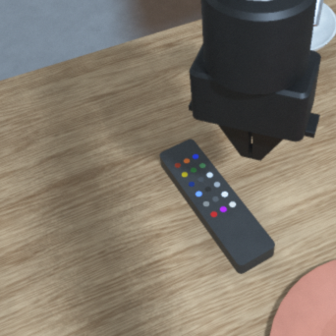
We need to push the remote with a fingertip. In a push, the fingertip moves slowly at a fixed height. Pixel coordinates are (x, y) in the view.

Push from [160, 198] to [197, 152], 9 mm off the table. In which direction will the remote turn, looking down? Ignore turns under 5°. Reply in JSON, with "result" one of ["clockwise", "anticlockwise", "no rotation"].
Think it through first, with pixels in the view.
In the view, it goes mostly up.
The center of mass is at [213, 201].
The push's line passes left of the center of mass.
Pushing up, left of the center of mass, turns it clockwise.
Answer: {"result": "clockwise"}
